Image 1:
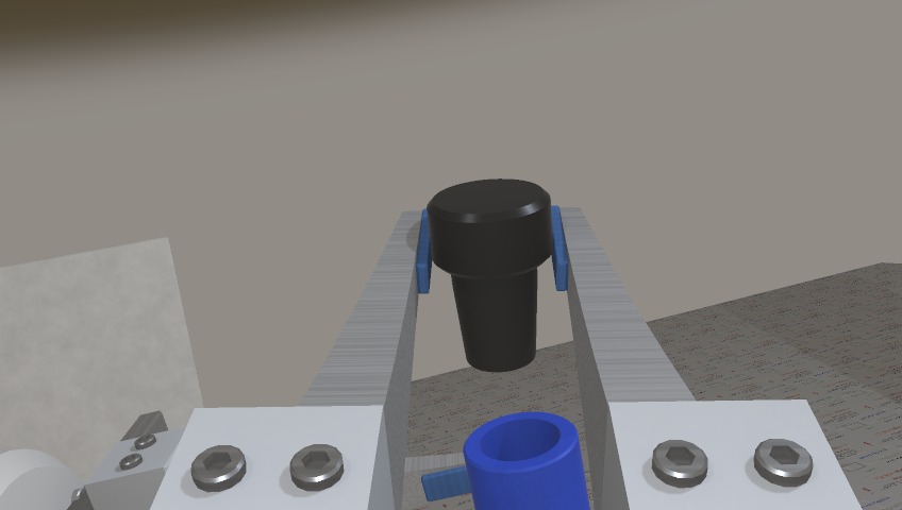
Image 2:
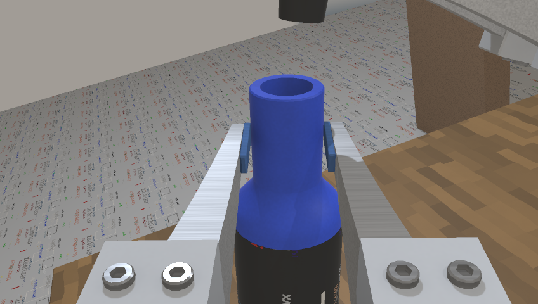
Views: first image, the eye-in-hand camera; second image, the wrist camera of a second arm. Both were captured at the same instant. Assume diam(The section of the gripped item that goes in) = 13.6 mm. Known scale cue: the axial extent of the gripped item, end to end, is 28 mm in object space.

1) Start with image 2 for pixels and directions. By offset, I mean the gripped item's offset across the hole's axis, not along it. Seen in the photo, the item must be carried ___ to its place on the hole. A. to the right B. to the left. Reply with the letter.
B
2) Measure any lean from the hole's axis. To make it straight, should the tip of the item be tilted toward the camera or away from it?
The tip should be tilted 5° away from the camera.
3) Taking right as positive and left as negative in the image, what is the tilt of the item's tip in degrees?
-5°
